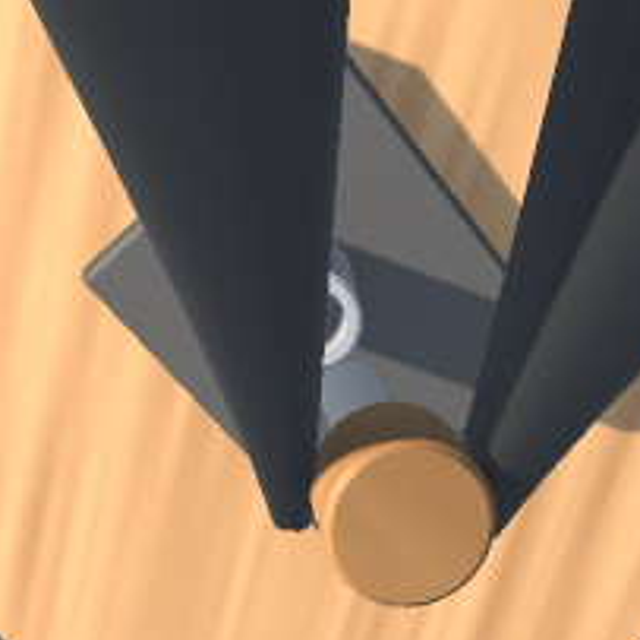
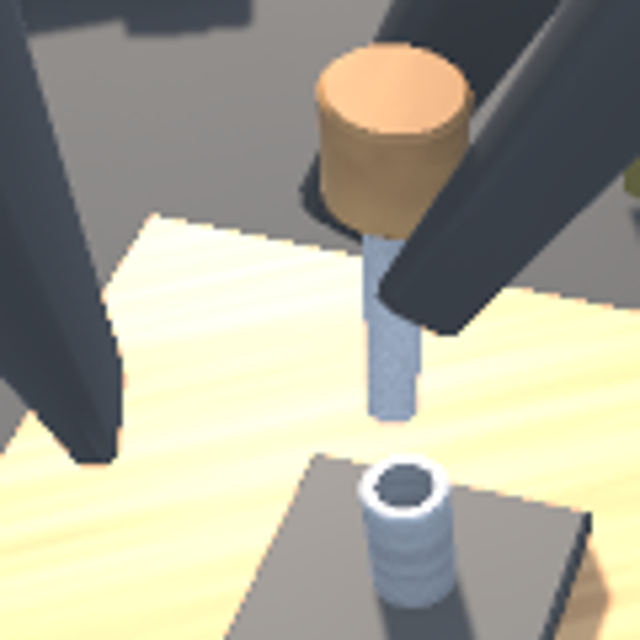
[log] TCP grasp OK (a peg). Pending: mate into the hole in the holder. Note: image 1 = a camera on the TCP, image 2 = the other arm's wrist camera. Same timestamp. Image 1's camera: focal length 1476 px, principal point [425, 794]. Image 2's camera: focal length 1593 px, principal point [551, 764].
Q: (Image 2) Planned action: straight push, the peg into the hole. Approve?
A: No. Tilt the peg's rear end 5° left, pivoting on its leading end. Shift the peg 2.6 mm to the far side. Then guide it straight in.

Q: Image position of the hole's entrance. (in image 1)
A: [313, 322]

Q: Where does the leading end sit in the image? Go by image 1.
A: [348, 390]

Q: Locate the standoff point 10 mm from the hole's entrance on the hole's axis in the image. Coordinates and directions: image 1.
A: [318, 358]

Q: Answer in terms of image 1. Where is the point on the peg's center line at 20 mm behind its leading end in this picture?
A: [383, 468]

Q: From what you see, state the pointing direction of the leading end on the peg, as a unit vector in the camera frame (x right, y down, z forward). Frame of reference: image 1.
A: [-0.17, -0.50, 0.85]

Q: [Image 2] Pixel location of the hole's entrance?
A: [404, 485]

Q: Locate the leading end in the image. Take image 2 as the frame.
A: [392, 404]

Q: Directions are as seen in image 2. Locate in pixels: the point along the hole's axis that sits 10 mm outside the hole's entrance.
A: [396, 412]

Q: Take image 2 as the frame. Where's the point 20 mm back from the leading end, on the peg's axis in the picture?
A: [393, 223]

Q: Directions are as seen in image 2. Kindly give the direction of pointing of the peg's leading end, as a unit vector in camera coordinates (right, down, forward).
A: [-0.09, 0.52, 0.85]

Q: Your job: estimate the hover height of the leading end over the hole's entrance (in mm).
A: 13.6

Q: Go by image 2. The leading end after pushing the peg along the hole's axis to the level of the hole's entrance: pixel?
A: [403, 506]

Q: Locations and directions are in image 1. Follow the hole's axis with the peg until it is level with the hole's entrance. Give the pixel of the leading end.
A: [338, 338]
